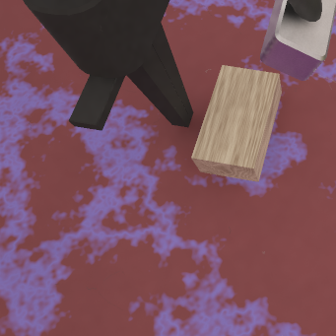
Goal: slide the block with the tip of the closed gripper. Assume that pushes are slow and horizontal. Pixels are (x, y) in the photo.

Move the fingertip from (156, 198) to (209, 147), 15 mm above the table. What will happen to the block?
It slides along with almost no turn.
